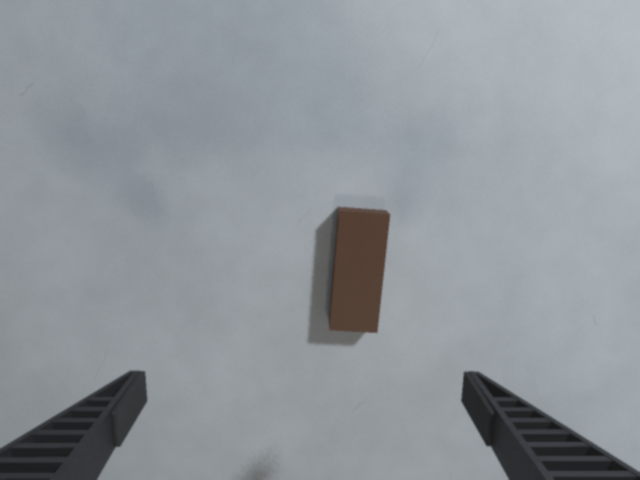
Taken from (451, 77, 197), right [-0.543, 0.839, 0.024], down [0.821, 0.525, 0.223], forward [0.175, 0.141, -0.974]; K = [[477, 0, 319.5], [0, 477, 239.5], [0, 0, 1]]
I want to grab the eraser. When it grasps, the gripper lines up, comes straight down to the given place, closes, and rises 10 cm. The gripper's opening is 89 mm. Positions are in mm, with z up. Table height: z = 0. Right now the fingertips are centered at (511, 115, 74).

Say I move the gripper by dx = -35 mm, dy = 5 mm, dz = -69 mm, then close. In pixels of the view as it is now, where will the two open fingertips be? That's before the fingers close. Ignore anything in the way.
(253, 238) and (468, 240)

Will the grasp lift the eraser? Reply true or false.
true

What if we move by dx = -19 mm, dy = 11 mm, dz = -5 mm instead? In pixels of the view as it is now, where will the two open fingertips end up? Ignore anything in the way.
(218, 343) and (525, 344)

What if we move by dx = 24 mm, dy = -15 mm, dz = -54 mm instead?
(129, 344) and (354, 345)
